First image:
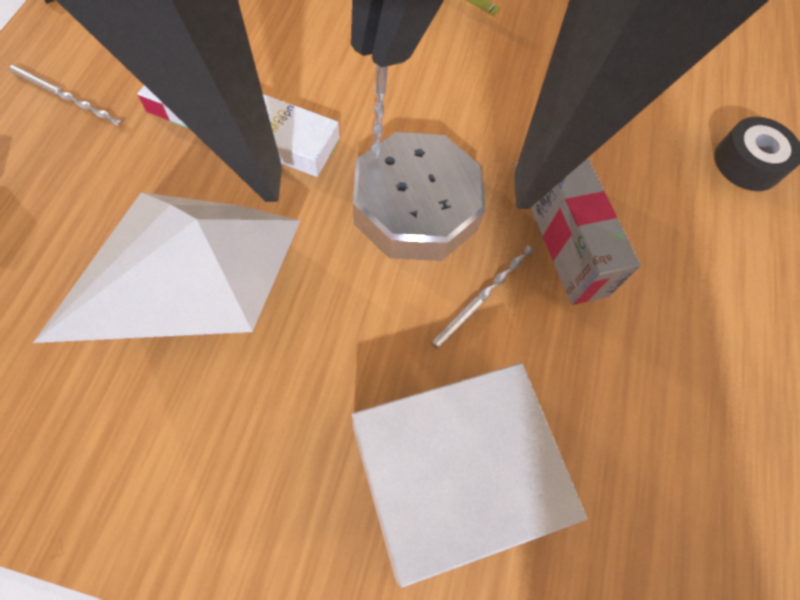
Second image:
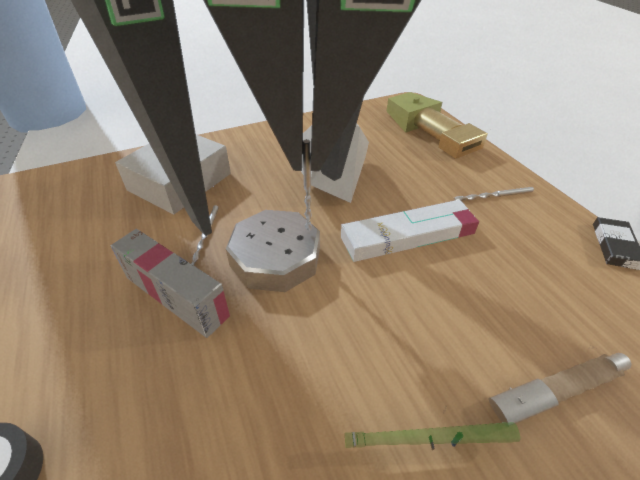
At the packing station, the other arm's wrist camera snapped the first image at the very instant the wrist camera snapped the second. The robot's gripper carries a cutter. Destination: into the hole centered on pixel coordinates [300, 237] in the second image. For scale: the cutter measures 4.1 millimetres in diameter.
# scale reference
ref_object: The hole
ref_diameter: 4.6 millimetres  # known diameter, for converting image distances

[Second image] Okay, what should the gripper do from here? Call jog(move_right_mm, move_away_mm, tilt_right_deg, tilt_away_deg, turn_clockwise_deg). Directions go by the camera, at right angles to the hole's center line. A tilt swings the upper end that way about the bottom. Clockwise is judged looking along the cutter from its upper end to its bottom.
jog(-5.1, -3.7, 0, 2, 0)
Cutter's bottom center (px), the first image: (375, 154)
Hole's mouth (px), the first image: (389, 160)
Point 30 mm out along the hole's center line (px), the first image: (394, 108)
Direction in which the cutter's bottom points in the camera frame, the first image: [-0.09, 0.43, 0.90]
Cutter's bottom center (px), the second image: (308, 229)
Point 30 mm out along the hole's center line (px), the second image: (298, 198)
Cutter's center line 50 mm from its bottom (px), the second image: (306, 160)
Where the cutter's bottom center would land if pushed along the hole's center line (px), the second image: (308, 233)
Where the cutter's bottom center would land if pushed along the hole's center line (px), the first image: (374, 160)

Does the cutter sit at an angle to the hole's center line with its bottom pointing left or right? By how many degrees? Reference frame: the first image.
Left, 1 deg

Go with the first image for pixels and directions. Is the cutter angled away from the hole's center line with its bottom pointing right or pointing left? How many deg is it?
Left, 1 deg
